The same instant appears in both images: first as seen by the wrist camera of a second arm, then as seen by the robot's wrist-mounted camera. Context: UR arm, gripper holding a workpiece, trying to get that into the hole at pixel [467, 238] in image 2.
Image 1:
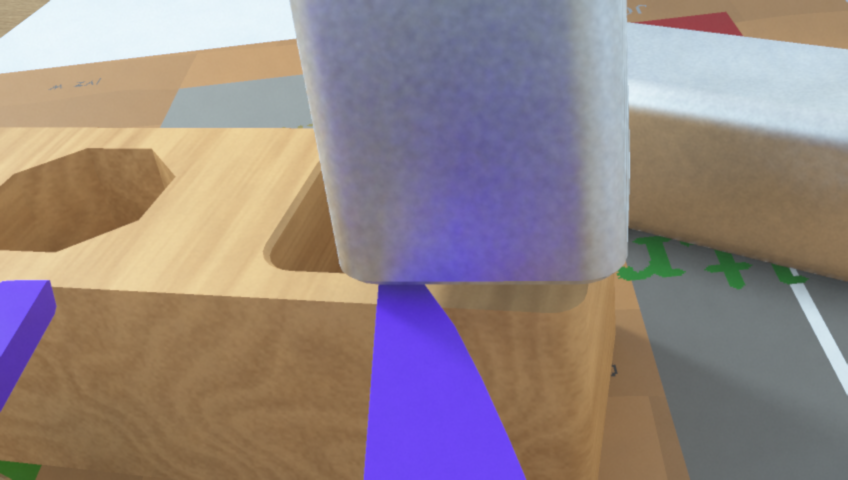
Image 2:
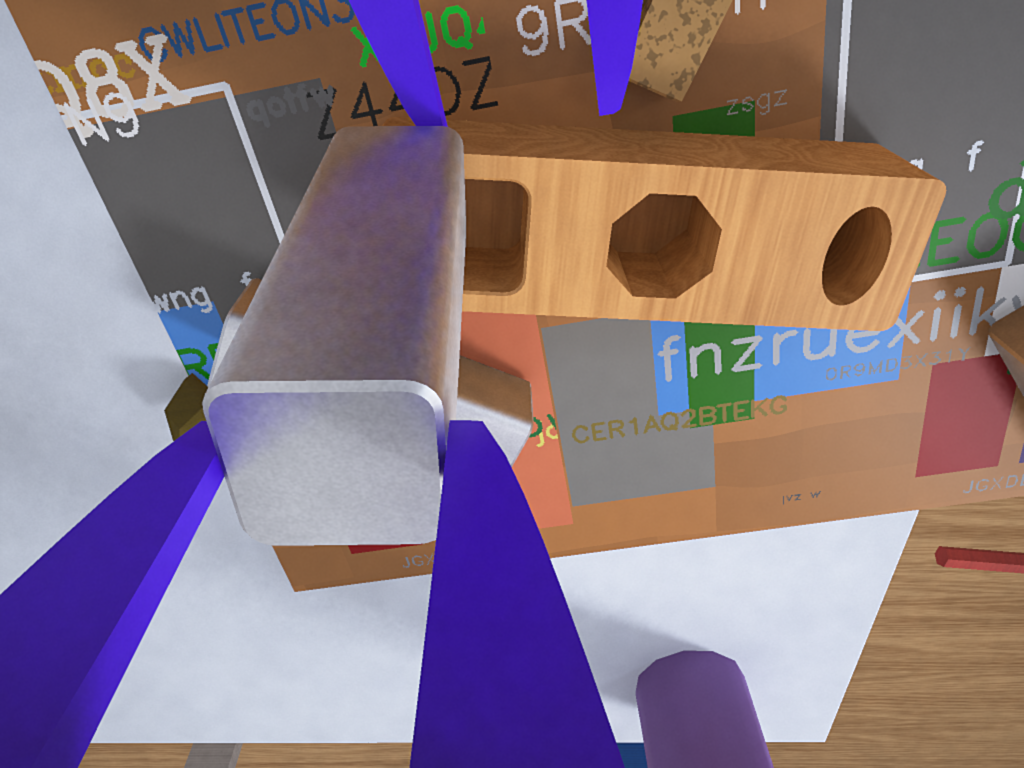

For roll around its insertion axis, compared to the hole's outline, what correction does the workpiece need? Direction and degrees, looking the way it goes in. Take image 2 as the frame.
Clockwise 3°
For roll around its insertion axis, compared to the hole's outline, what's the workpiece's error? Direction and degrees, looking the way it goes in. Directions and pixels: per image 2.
Counterclockwise 3°
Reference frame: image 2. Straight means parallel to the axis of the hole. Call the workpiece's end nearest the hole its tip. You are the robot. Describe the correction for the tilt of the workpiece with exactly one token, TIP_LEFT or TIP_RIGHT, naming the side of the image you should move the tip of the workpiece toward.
TIP_RIGHT
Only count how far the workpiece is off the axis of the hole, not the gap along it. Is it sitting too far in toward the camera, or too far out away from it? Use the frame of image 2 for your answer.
Too far in toward the camera
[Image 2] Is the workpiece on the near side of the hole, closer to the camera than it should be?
Yes
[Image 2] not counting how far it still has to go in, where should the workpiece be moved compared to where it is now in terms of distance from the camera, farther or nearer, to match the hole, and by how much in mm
farther, 13 mm
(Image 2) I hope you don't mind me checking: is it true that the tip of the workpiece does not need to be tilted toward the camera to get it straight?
Yes
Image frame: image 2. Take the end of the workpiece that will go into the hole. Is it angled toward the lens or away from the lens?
Toward the lens
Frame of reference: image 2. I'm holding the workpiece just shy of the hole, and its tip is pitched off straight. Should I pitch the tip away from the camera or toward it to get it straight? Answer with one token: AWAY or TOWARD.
AWAY
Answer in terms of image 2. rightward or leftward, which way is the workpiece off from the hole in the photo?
leftward
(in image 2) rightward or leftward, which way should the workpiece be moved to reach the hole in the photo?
rightward
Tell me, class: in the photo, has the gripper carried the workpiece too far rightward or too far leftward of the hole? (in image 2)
It has carried it too far leftward.
